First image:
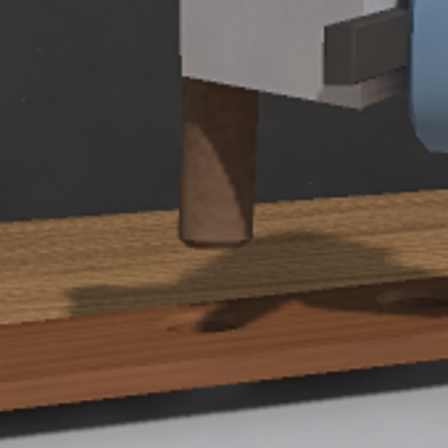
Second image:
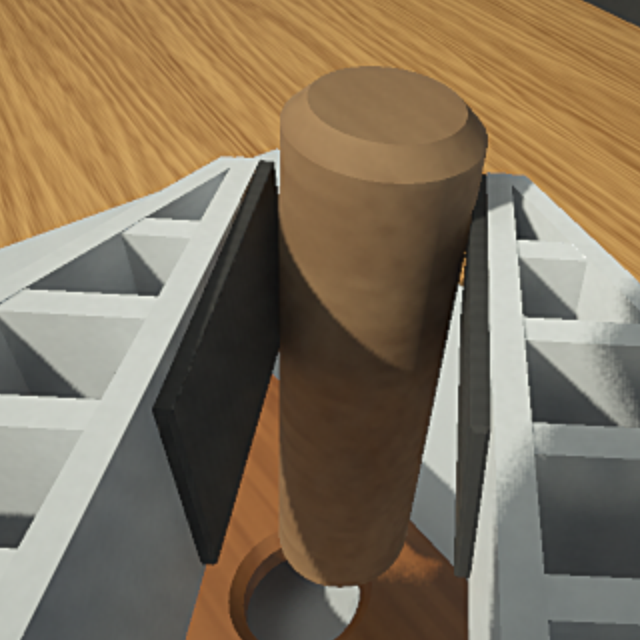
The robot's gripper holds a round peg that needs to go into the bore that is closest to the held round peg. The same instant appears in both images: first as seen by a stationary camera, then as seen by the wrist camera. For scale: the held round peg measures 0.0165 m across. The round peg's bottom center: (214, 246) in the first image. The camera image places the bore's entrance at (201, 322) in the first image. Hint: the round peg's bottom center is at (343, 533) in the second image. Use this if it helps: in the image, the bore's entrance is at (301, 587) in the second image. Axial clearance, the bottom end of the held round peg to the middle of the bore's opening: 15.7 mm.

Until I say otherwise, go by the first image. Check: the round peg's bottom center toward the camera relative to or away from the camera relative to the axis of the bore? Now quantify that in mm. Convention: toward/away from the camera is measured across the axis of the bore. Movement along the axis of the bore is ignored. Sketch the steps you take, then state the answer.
The first image: bottom at (214, 246), bore at (201, 322)
The second image: bottom at (343, 533), bore at (301, 587)
Let g be the gap along the axis, d the offset away from the first image's camera, and s the offset to the right in the first image
s ≈ 3.1 mm
In the first image it looks 16.6 mm out along the axis: 0.97 g + 0.23 d = 16.6
In the second image it looks 6.3 mm across the axis (right is positive): 0.99 d + 0.11 s = 6.3
Solving: g = 15.7 mm, d = 6.0 mm
=> 6.0 mm away
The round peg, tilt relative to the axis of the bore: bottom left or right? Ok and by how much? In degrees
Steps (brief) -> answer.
Bottom at (214, 246)
30 mm back along its center line: (220, 105)
If it were straight, that would be at (214, 106)
The difference has a component of 6.1 px right
At about 4.66 px/mm, that's 6.1 / 4.66 = 1.3 mm
Its top leans asin(1.3 / 30) = 2° that way, so its bottom points left
=> 2 deg left
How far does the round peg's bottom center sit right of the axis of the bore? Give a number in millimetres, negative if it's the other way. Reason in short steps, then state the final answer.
Bottom at (214, 246), bore at (201, 322)
Gap along the axis ≈ 15.7 mm
Pushed straight in, it lands at (215, 315)
Its miss has a component of 13.8 px right
Scale that way ≈ 4.48 px/mm
Offset = 13.8 / 4.48 = 3.1 mm
=> 3.1
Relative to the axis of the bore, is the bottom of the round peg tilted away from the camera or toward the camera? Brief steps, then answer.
If it were straight, the round peg would be seen about 79° from end-on
It's seen about 84° from end-on
Its top leans 84 - 79 = 5° away from the camera, so its bottom points toward the camera
=> Toward
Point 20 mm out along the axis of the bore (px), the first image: (200, 232)
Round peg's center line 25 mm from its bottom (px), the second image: (355, 414)
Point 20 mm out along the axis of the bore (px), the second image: (289, 511)
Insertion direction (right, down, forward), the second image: [-0.06, 0.77, 0.63]
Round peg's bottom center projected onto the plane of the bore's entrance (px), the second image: (347, 591)
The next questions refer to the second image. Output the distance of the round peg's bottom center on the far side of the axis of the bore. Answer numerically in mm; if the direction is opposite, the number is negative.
-2.0
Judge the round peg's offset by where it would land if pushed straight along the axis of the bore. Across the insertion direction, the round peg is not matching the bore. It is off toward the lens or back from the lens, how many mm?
Toward the lens, 2.0 mm.
